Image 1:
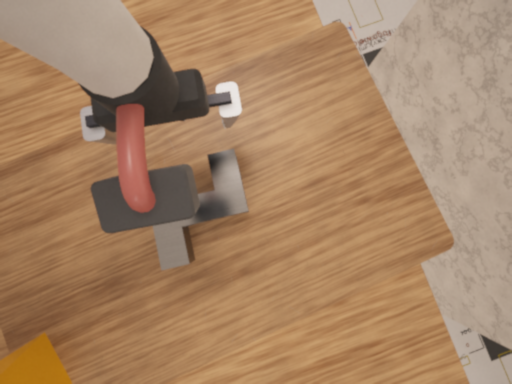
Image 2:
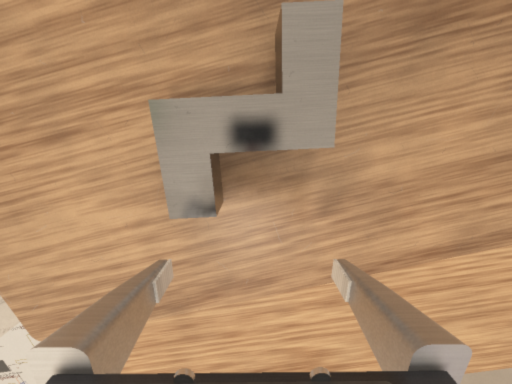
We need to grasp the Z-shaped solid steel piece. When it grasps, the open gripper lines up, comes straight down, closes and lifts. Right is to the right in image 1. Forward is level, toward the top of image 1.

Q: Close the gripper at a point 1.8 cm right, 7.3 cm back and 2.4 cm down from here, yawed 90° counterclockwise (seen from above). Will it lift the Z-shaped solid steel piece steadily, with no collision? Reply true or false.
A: true
